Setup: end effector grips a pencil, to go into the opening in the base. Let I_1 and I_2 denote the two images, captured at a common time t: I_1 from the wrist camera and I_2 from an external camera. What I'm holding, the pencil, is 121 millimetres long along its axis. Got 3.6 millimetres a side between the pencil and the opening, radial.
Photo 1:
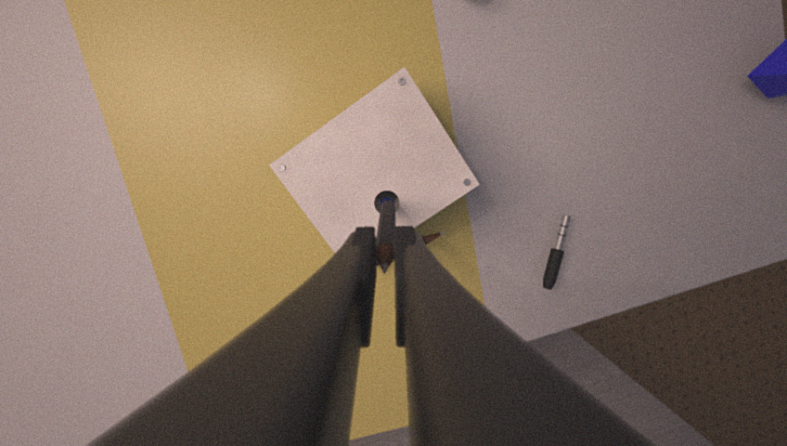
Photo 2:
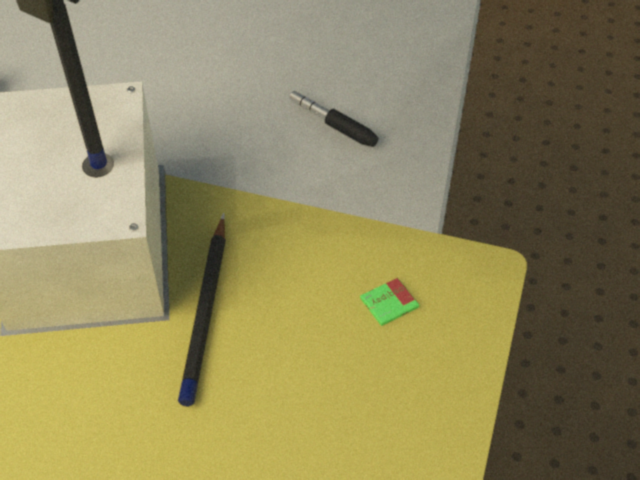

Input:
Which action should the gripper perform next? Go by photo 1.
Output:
It's lined up and straight, so push it straight in.
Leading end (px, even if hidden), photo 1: [388, 203]
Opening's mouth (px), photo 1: [386, 203]
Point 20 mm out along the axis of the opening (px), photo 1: [386, 209]
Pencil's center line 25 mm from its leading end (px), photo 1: [387, 211]
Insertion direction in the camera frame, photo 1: [0.00, -0.22, 0.98]
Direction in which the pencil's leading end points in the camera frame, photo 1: [0.01, -0.21, 0.98]
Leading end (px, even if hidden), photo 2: [99, 163]
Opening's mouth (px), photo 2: [97, 165]
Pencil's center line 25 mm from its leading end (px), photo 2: [89, 130]
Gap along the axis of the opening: 0.2 mm
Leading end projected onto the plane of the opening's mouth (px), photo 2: [99, 164]
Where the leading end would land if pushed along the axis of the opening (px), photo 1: [388, 203]
